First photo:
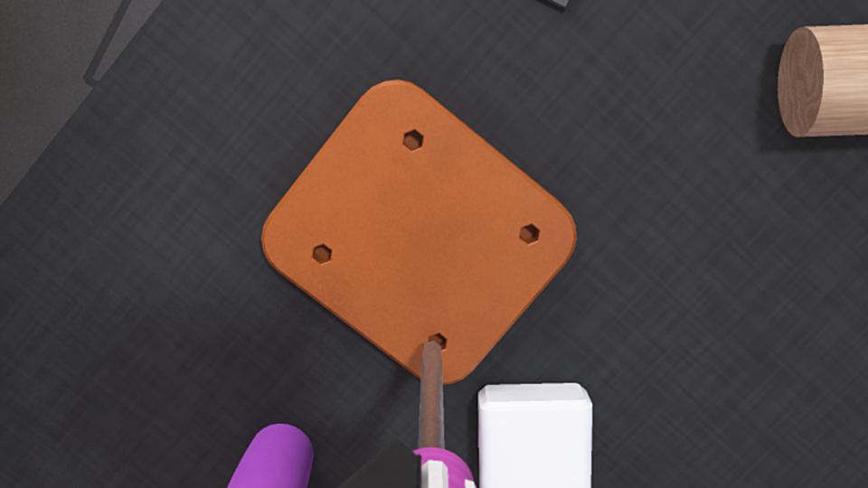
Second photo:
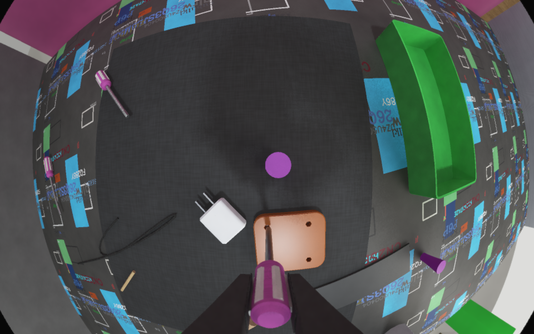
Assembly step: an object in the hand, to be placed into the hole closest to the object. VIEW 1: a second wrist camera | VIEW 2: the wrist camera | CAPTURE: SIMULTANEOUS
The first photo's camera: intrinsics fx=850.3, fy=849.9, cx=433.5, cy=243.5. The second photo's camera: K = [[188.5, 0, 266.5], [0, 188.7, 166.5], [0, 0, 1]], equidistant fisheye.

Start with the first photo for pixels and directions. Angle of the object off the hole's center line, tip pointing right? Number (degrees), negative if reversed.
0.0
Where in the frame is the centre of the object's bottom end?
(431, 349)
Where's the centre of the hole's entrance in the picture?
(437, 343)
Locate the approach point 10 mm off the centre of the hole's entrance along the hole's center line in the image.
(437, 355)
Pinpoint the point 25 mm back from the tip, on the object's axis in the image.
(431, 382)
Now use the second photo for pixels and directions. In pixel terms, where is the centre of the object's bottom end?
(268, 228)
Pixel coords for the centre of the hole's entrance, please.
(267, 227)
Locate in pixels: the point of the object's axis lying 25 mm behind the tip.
(268, 238)
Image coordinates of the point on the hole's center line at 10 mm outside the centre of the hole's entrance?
(267, 230)
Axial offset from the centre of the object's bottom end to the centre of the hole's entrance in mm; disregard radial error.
6 mm
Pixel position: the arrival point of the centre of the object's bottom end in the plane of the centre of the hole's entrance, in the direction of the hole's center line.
(268, 226)
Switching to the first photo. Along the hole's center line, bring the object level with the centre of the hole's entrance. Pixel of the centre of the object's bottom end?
(431, 341)
